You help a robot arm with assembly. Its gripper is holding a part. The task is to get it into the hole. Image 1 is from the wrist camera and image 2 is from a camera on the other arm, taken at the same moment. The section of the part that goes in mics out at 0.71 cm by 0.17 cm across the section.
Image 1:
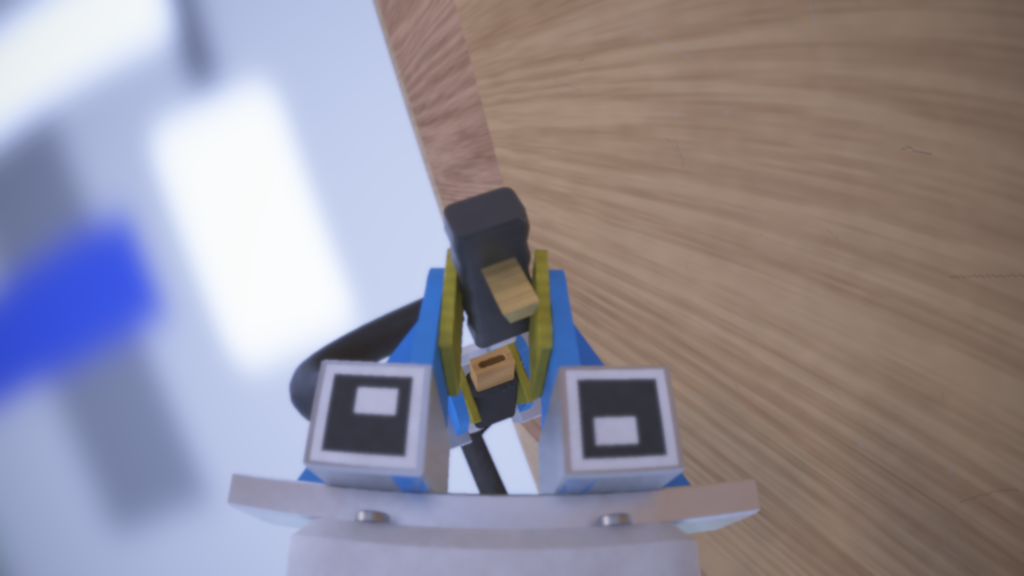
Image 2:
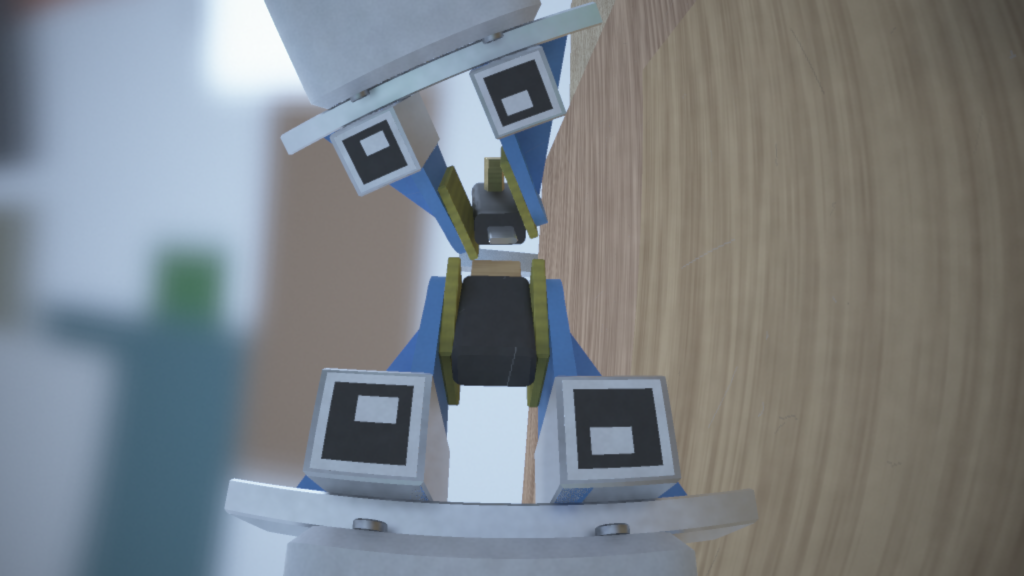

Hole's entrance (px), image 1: [492, 361]
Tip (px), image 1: [502, 343]
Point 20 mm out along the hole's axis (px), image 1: [492, 318]
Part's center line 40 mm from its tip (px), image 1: [485, 221]
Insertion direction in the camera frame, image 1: [-0.03, 0.58, 0.81]
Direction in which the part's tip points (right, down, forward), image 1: [0.06, 0.58, 0.81]
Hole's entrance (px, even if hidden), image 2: [496, 271]
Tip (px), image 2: [503, 240]
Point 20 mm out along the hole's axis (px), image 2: [496, 236]
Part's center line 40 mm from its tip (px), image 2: [492, 196]
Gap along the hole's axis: 12 mm
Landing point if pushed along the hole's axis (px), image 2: [503, 261]
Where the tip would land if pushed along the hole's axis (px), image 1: [501, 366]
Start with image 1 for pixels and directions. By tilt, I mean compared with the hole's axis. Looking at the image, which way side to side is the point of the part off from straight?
Right
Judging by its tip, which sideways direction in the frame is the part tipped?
Right
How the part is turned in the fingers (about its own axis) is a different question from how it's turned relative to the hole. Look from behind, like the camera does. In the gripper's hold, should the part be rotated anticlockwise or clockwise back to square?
It should be rotated clockwise by 22 degrees.
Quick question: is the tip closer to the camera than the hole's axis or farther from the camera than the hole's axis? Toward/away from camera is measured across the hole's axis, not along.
Closer
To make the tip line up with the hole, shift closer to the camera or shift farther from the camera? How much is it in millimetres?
Farther, 2 mm
